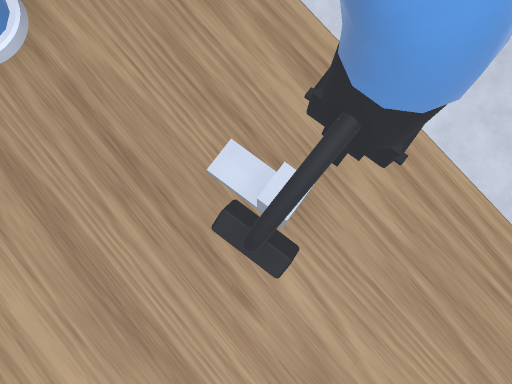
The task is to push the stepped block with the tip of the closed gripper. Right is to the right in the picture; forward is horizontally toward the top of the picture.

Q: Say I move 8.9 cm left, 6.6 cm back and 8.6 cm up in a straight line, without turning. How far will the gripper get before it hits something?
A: About 5.4 cm
